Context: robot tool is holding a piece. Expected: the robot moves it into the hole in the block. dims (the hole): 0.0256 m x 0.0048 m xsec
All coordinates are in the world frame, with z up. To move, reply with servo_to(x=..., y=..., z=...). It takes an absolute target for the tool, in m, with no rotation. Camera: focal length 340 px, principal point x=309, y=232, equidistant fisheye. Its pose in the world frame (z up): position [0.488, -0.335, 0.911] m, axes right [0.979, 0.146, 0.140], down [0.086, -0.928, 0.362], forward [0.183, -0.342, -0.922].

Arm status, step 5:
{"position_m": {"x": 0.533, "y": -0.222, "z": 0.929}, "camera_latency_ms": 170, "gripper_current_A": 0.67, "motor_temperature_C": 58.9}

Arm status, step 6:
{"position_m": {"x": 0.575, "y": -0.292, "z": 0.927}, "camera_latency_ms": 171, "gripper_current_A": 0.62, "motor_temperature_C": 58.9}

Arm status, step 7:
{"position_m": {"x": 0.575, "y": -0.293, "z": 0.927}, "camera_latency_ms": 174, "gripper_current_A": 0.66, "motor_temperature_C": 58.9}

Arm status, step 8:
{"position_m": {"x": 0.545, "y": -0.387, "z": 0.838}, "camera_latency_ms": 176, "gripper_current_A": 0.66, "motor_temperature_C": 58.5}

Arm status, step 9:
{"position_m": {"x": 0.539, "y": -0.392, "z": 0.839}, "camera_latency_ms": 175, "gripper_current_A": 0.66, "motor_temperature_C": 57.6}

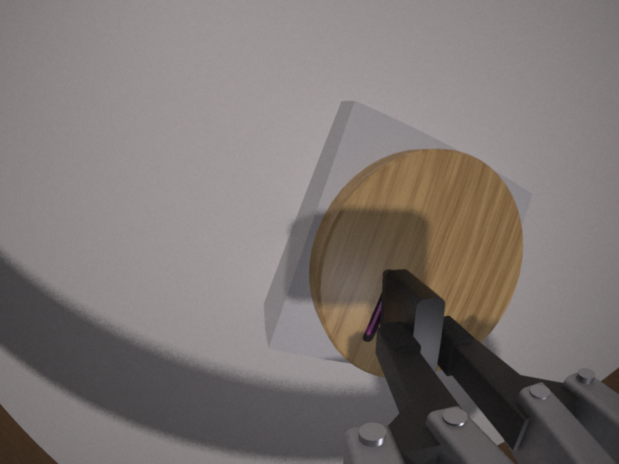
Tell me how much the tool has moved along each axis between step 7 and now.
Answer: {"x": -0.036, "y": -0.099, "z": -0.088}

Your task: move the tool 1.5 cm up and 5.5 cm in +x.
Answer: servo_to(x=0.594, y=-0.392, z=0.854)
